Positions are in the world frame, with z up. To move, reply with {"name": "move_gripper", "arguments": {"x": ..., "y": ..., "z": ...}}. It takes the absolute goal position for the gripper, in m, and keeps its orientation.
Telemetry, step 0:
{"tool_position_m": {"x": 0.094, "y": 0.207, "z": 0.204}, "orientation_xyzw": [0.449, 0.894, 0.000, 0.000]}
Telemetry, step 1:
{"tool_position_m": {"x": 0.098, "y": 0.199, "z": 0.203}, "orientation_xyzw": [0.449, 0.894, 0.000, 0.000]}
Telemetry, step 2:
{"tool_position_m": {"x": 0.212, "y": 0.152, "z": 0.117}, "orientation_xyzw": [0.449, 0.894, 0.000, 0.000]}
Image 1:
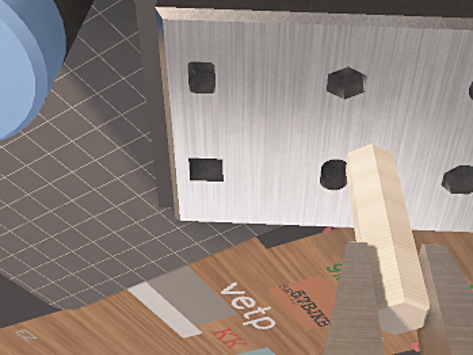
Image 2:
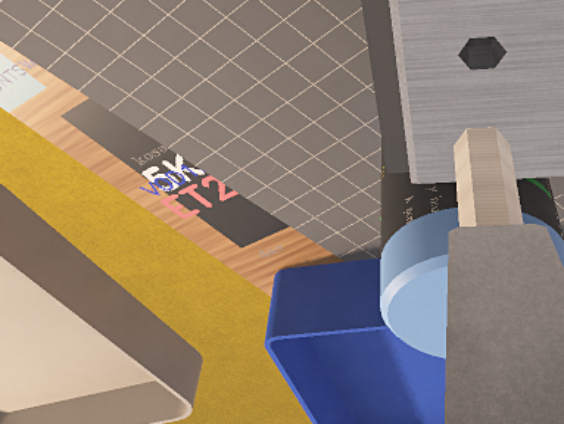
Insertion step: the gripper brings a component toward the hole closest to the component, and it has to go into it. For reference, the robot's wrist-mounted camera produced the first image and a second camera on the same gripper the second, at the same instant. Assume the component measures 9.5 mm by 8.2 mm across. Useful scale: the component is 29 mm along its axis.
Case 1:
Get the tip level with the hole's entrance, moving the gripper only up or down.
{"name": "move_gripper", "arguments": {"x": 0.212, "y": 0.152, "z": 0.093}}

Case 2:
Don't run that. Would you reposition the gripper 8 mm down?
{"name": "move_gripper", "arguments": {"x": 0.212, "y": 0.152, "z": 0.109}}
